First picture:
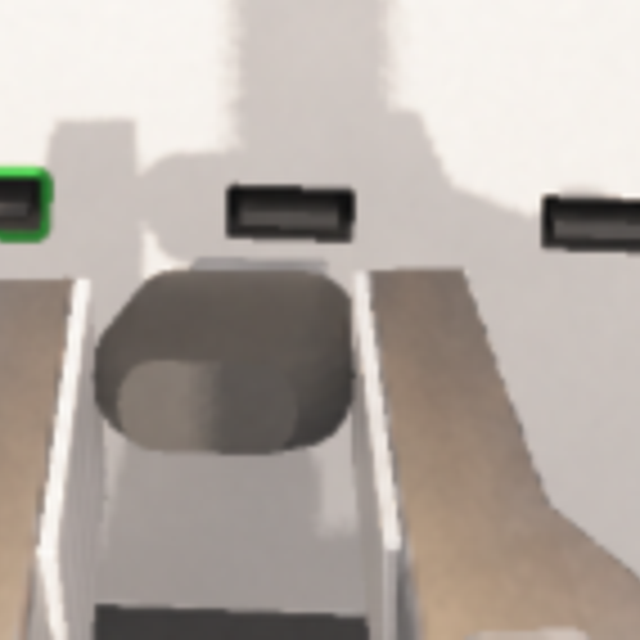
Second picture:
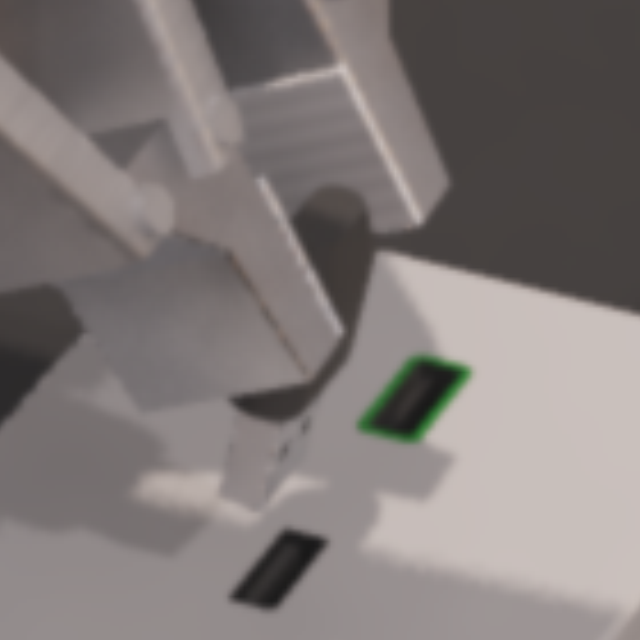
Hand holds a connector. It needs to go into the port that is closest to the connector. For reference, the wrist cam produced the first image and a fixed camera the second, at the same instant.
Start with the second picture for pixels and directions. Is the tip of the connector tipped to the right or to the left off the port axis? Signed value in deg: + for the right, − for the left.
-13.7
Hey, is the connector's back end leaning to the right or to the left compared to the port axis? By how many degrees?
13.7 degrees right
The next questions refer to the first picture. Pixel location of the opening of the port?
(290, 213)
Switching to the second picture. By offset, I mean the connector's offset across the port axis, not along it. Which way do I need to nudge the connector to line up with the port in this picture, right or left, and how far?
Right, 1 mm
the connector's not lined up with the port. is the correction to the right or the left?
to the right
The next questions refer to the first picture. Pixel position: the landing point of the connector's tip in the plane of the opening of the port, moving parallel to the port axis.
(259, 244)
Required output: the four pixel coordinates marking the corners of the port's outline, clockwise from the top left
(226, 183), (355, 187), (354, 243), (224, 238)
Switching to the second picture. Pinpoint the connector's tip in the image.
(261, 477)
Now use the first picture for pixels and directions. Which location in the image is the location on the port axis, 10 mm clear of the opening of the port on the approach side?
(294, 261)
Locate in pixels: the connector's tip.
(260, 285)
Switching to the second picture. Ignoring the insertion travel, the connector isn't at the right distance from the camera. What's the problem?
It's too far from the camera.
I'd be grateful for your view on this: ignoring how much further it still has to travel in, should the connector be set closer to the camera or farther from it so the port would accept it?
closer
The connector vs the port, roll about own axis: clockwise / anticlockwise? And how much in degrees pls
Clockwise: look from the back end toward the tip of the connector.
3.4 degrees anticlockwise
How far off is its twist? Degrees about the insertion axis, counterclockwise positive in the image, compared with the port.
+3.4
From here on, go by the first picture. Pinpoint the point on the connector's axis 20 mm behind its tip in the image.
(229, 356)
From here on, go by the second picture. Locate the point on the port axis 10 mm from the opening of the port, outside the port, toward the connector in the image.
(275, 486)
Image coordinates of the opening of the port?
(279, 569)
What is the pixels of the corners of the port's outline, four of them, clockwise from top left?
(284, 526), (332, 539), (274, 612), (225, 599)
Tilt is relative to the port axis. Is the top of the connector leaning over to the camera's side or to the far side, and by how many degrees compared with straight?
To the far side, 1.8 degrees.
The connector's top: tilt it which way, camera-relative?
Toward the camera.
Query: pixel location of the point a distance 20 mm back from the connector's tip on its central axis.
(303, 306)
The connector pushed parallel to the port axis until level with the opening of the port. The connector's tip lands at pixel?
(264, 544)
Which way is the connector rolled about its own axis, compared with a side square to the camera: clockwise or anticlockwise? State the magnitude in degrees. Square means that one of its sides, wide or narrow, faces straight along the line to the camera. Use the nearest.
14.9 degrees clockwise
